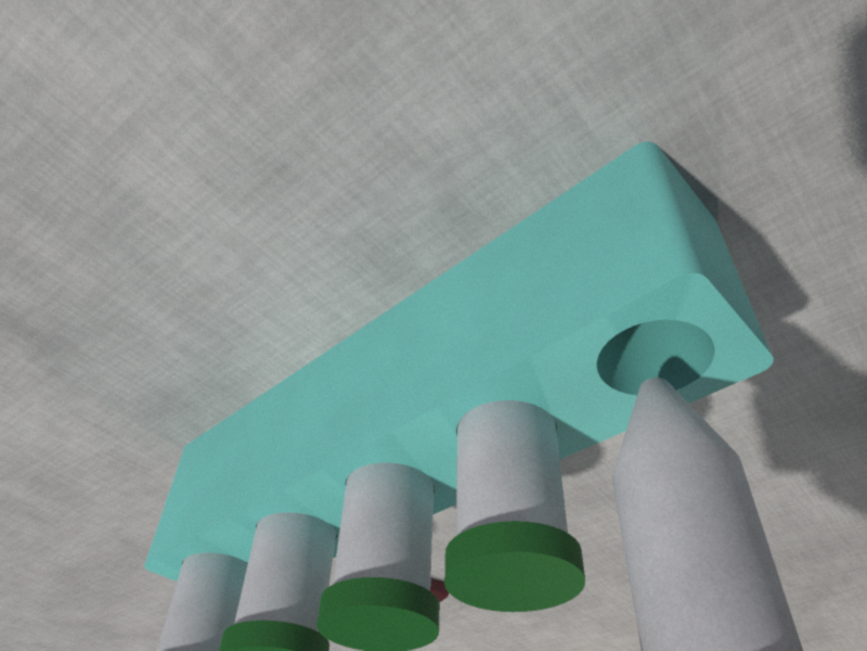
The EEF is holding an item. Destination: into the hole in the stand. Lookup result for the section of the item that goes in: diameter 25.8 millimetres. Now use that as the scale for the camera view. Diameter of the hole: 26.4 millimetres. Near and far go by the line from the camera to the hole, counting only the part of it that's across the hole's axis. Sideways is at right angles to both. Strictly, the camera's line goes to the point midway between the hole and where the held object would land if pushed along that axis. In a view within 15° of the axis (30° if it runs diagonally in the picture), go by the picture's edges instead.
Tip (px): (654, 386)
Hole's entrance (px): (654, 359)
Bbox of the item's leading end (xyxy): [639, 377, 668, 395]
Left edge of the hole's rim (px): (597, 372)
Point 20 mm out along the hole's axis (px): (673, 431)
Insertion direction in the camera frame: [0.03, -0.72, 0.70]
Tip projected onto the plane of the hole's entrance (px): (650, 372)
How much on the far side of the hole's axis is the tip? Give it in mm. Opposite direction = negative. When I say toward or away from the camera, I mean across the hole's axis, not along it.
4.0
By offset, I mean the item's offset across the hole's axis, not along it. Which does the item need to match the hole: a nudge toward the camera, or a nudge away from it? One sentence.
It needs a nudge toward the camera.
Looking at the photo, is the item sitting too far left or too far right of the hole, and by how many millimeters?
Too far left, 1.6 mm
